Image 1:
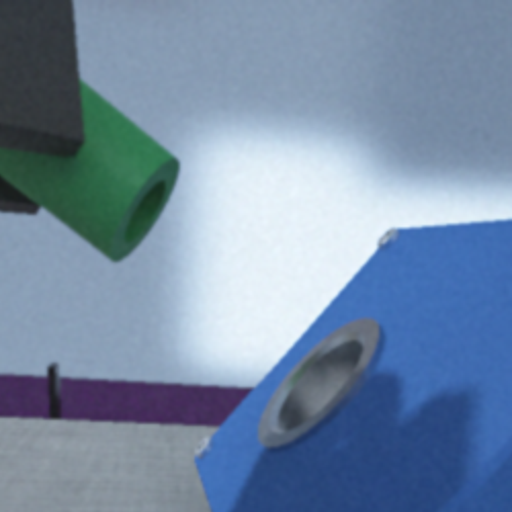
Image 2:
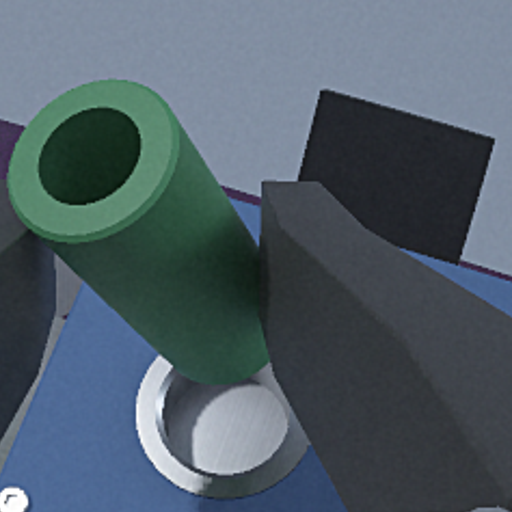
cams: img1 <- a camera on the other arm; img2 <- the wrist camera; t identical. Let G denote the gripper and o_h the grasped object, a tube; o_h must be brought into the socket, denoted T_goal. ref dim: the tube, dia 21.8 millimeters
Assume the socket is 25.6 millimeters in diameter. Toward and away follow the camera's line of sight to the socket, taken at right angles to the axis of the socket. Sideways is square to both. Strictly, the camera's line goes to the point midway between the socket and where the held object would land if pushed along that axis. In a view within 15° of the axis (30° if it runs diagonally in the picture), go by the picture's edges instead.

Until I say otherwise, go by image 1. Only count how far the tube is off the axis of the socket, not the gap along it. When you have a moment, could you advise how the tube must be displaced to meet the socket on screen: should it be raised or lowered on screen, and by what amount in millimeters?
Lowered, 1 mm
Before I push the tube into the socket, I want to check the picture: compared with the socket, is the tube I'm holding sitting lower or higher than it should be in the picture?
higher
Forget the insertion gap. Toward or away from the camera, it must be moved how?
Away from the camera
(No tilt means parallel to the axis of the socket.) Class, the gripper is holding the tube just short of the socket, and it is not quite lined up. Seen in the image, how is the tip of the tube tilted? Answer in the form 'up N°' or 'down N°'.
up 6°
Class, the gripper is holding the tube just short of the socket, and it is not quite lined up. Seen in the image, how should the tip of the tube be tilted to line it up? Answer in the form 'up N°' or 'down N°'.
down 6°
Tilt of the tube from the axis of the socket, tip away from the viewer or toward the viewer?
toward
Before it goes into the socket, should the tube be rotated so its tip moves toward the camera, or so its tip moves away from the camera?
It should be rotated so its tip moves away from the camera.
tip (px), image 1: (145, 212)
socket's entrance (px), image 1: (314, 381)
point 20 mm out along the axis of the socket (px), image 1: (248, 318)
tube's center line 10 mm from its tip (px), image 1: (100, 176)
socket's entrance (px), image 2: (225, 410)
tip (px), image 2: (223, 319)
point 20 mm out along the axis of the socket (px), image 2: (222, 378)
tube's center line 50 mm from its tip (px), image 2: (98, 167)
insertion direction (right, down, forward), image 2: [0.08, 0.42, 0.90]
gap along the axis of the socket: 47 mm
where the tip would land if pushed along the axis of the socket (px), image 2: (231, 407)
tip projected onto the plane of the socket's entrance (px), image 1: (318, 379)
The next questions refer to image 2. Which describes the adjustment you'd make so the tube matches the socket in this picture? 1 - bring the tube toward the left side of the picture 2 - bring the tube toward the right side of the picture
1
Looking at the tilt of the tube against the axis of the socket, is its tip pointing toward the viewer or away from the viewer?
toward
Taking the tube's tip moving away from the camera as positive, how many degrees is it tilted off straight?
-2°
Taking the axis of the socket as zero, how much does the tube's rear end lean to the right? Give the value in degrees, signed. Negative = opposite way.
-15
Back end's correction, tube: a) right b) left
a
